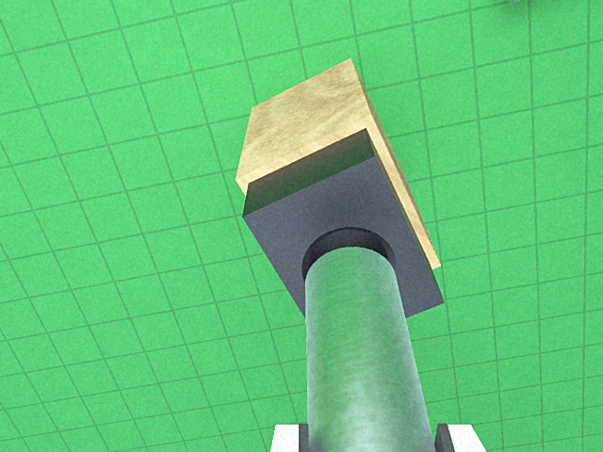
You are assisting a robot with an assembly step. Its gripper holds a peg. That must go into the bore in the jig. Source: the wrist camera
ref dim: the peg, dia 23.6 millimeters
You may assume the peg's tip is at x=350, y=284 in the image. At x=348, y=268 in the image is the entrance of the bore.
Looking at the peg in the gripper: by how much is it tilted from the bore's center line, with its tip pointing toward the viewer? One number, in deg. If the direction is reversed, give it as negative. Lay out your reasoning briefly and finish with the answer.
If it were straight, the peg would be seen about 34° from end-on
It's seen about 38° from end-on
Its back end leans 38 - 34 = 4° away from the viewer, so its tip points toward the viewer
Answer: 4
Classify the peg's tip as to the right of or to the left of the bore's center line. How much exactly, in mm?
left, 0.2 mm
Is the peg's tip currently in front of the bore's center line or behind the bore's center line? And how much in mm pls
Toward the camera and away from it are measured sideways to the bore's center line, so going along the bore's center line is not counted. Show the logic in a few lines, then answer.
Tip at x=350, y=284, bore at x=348, y=268
Gap along the axis ≈ 19.9 mm
Pushed straight in, it lands at x=345, y=245
Its miss has a component of 22.9 px toward the viewer
Scale that way ≈ 2.91 px/mm
Offset = 22.9 / 2.91 = 7.9 mm
Answer: in front, 7.9 mm
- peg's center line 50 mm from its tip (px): x=370, y=448
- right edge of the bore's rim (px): x=389, y=263
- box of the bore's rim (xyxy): [308, 233, 389, 301]
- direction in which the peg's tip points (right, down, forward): [0.00, -0.54, 0.84]
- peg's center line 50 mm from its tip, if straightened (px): x=371, y=435
